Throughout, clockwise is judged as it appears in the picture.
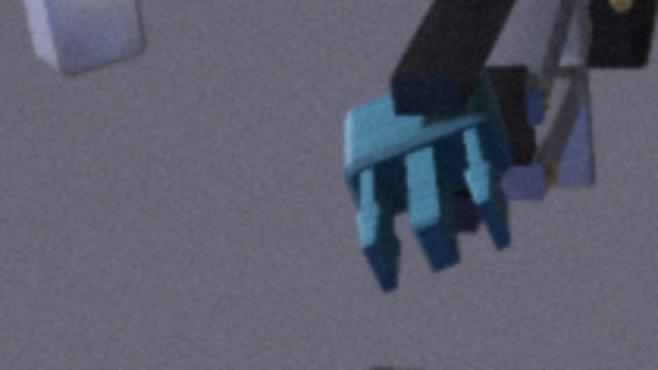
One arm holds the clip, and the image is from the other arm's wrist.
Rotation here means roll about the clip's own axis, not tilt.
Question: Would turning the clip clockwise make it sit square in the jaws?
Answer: Yes
